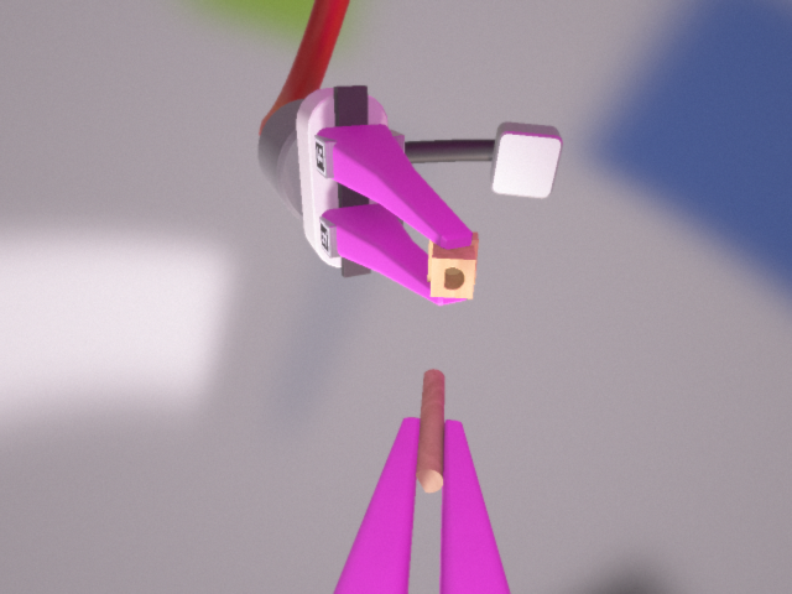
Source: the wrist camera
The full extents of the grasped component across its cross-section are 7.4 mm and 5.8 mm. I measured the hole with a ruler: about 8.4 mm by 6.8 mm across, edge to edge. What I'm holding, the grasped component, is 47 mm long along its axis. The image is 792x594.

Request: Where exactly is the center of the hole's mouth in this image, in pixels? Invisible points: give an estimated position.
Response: (452, 278)
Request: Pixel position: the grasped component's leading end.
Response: (433, 378)
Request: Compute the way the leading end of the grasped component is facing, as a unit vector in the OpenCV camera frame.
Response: [0.09, -0.39, 0.91]
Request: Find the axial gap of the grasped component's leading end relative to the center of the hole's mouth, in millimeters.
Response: 23.6
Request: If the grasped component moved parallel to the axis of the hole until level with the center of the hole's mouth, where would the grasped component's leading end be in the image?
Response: (435, 340)
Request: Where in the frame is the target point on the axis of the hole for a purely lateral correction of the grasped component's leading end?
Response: (452, 312)
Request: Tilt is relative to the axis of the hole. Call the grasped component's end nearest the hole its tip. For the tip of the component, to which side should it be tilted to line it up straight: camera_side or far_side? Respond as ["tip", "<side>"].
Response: ["tip", "camera_side"]
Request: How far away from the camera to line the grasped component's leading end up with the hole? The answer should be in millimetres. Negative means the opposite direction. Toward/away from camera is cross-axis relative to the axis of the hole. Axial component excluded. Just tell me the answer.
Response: -25.0
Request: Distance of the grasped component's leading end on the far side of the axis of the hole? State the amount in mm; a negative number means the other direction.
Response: +25.0
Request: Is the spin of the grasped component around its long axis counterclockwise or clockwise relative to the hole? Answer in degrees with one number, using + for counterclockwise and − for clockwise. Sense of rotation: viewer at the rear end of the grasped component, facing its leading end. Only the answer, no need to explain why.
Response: +28
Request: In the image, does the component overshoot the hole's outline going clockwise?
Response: No.
